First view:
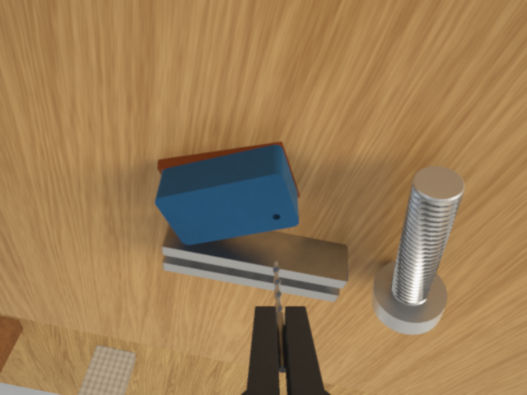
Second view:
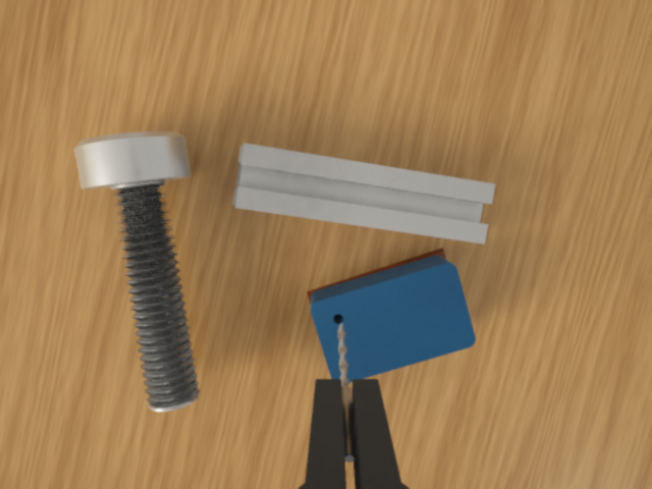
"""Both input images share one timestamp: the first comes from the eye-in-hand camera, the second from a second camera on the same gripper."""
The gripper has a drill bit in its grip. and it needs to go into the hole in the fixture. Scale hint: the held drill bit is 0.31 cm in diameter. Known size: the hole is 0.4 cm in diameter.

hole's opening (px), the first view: (276, 217)
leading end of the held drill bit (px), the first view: (276, 263)
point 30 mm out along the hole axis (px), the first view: (276, 272)
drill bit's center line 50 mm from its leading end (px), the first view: (281, 356)
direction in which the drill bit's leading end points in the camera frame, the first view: [0.00, -0.46, 0.89]
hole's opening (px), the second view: (338, 319)
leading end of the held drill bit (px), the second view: (341, 326)
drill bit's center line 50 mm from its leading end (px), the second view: (348, 442)
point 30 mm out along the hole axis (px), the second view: (342, 344)
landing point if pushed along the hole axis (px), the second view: (338, 309)
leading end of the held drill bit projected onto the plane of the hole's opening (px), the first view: (275, 222)
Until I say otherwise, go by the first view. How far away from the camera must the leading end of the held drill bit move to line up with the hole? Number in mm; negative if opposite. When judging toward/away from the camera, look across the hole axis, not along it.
-3.8
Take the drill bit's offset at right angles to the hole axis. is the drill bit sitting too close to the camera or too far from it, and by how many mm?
too far from the camera, 3.8 mm
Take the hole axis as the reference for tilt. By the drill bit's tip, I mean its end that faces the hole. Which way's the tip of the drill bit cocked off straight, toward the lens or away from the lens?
Away
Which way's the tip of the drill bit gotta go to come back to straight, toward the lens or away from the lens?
Toward
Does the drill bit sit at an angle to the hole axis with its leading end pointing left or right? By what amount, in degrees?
left, 1.6 deg
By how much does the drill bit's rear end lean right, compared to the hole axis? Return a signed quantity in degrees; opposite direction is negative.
1.6
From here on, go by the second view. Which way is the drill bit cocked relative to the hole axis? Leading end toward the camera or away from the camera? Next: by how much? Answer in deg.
toward, 19.0 deg
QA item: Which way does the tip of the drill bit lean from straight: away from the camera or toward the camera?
The tip leans 19.0° toward the camera.
